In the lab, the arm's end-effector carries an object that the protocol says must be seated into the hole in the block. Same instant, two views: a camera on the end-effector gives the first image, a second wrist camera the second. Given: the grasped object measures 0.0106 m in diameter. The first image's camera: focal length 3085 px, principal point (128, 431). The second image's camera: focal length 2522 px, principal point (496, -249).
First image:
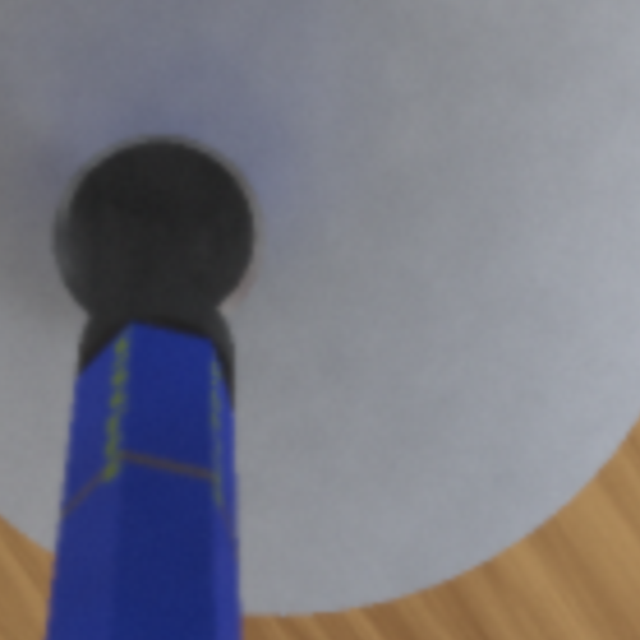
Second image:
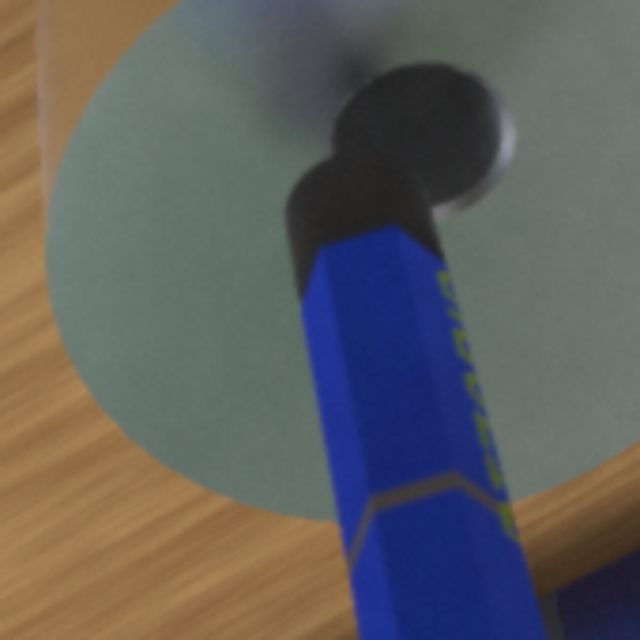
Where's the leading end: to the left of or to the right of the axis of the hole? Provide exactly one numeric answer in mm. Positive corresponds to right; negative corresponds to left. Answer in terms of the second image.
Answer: -5.7
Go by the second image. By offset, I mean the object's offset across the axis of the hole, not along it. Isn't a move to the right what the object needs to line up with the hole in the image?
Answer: Yes
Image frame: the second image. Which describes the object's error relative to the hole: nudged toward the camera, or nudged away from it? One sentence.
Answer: It's nudged toward the camera.
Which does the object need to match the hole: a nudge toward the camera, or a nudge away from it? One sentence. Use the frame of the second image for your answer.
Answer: It needs a nudge away from the camera.
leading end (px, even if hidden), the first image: (156, 351)
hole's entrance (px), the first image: (159, 238)
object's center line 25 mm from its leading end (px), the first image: (151, 477)
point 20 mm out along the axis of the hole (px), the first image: (155, 323)
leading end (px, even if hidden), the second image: (354, 202)
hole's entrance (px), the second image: (419, 144)
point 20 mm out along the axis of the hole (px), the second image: (464, 309)
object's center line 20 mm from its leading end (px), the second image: (394, 381)
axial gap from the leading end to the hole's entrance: 7.1 mm
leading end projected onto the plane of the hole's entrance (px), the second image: (342, 147)
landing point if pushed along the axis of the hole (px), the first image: (157, 320)
